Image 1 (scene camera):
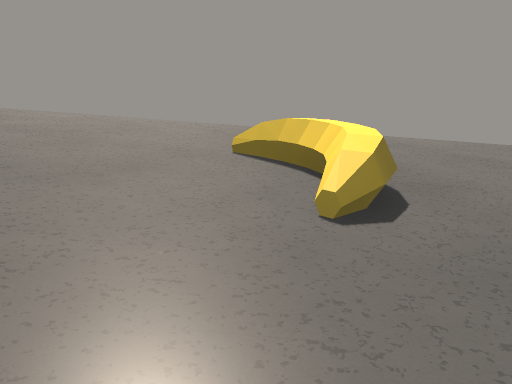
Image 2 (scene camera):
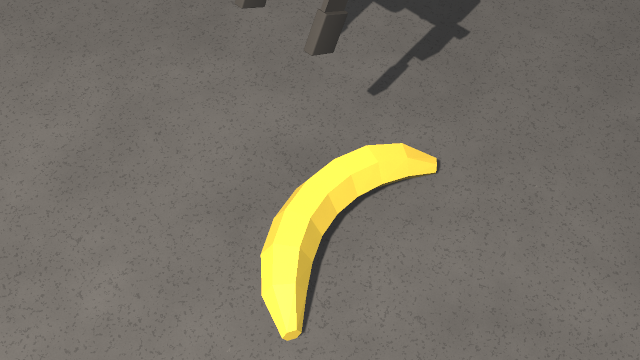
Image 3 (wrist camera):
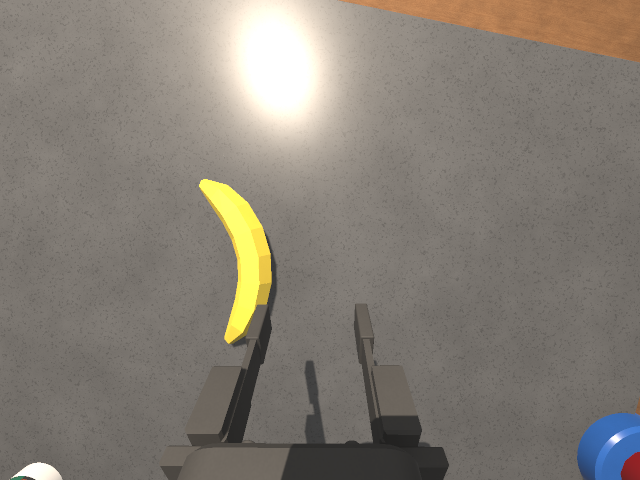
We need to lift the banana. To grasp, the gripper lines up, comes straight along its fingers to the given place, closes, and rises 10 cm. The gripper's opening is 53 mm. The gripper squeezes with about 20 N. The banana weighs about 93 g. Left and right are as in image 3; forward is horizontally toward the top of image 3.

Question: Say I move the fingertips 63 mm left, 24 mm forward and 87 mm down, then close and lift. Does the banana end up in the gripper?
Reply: Yes
